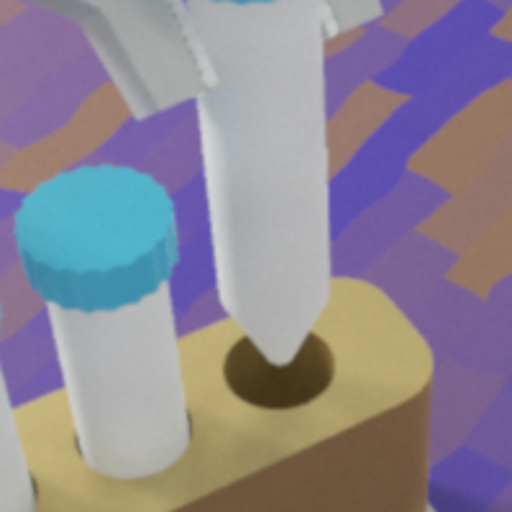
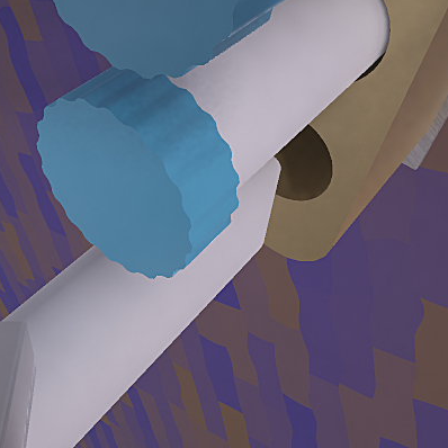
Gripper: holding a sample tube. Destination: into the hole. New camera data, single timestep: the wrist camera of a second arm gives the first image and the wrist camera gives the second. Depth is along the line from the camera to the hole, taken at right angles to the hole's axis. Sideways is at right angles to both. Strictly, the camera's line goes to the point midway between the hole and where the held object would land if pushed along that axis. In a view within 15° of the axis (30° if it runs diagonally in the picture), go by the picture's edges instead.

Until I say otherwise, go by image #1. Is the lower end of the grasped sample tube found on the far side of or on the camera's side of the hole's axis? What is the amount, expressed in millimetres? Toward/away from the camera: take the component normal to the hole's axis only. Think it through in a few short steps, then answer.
Image #1: leading end at x=280, y=354, hole at x=279, y=366
Image #2: leading end at x=269, y=164, hole at x=283, y=156
Let g be the gap along the axis, d the offset away from image #1's camera, and s the offset to the right in image #1
s ≈ 0.3 mm
In image #1 it looks 2.1 mm out along the axis: 0.66 g + 0.75 d = 2.1
In image #2 it looks -0.7 mm across the axis (down is positive): 1.0 d - 0.08 s = -0.7
Solving: g = 4.0 mm, d = -0.7 mm
Answer: Camera's side, 0.7 mm
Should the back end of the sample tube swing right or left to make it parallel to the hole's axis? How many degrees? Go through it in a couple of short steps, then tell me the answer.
Leading end at x=280, y=354
50 mm back along its center line: x=264, y=137
If it were straight, that would be at x=265, y=137
The difference has a component of 1.1 px left
At about 6.53 px/mm, that's 1.1 / 6.53 = 0.2 mm
Its back end leans asin(0.2 / 50) = 0° that way
Answer: 0°
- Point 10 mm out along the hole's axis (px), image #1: x=276, y=328
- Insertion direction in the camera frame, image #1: [0.01, 0.70, 0.72]
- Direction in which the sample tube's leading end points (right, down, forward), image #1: [0.01, 0.70, 0.72]
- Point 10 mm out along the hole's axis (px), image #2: x=255, y=183
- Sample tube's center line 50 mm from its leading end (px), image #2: x=84, y=337
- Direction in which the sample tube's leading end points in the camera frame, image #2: [0.66, -0.51, 0.56]
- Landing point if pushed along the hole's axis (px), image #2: x=280, y=154
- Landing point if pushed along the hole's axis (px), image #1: x=281, y=369
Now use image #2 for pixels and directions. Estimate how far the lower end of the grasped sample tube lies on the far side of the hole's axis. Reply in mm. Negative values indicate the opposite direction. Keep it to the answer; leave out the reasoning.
0.2
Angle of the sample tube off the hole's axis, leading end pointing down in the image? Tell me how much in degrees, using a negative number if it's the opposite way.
0
